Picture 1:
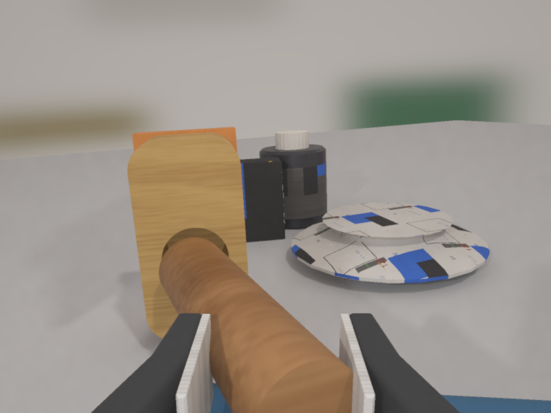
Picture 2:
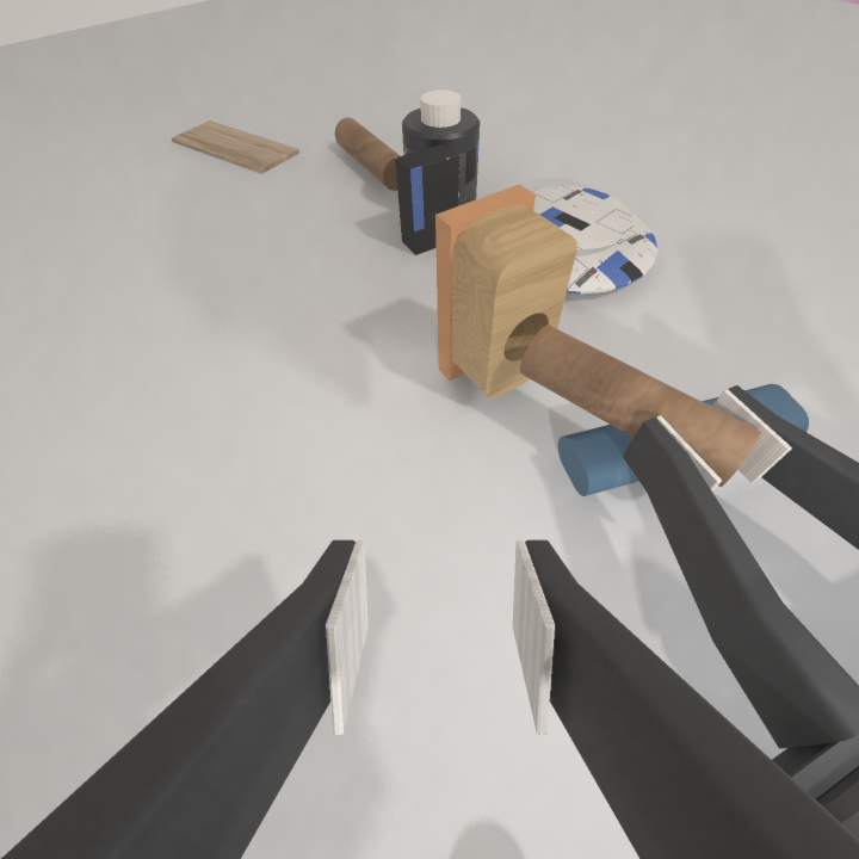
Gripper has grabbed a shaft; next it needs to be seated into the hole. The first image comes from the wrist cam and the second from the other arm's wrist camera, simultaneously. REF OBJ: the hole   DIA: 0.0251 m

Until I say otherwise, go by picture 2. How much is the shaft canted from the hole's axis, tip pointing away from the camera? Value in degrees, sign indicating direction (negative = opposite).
-10
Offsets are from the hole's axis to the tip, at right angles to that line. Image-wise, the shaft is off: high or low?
Low
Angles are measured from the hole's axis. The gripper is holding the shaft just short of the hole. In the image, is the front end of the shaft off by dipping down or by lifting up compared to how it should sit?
down
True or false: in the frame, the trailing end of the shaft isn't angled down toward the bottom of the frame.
True
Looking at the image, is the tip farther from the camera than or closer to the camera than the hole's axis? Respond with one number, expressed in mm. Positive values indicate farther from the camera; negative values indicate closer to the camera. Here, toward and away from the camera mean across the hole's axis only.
-0.4
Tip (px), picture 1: (192, 269)
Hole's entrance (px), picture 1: (195, 259)
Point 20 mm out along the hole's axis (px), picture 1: (195, 280)
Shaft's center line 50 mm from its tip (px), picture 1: (241, 331)
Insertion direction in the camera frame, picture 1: [-0.16, -0.23, 0.96]
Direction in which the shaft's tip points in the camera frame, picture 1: [-0.42, -0.20, 0.88]
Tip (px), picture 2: (536, 350)
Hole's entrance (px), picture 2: (526, 337)
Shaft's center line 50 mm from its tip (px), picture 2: (644, 408)
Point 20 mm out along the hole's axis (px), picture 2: (557, 365)
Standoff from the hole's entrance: 8.0 mm
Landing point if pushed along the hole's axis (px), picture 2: (524, 339)
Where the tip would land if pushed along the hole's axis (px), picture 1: (192, 261)
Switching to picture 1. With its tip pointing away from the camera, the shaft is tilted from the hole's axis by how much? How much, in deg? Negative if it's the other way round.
+2
